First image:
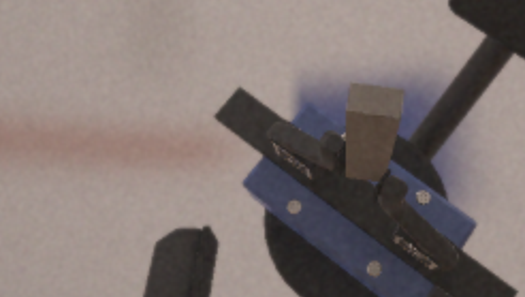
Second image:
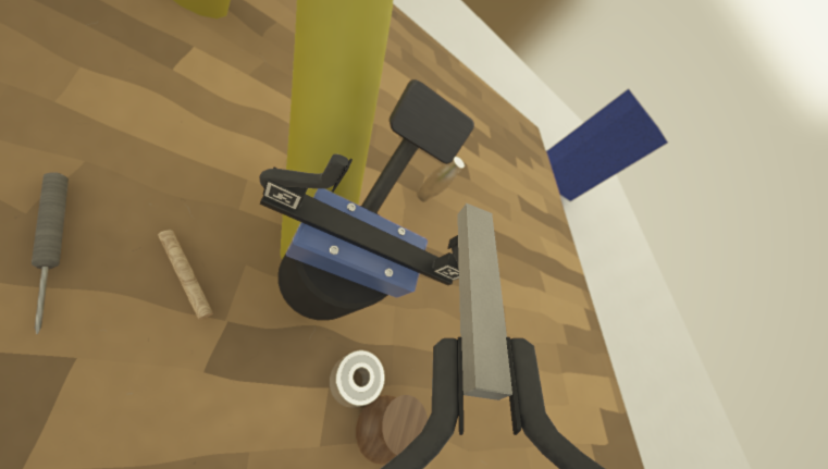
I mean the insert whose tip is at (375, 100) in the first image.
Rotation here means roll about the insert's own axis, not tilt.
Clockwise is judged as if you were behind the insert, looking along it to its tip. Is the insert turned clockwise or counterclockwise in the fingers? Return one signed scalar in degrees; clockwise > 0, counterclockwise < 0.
+28
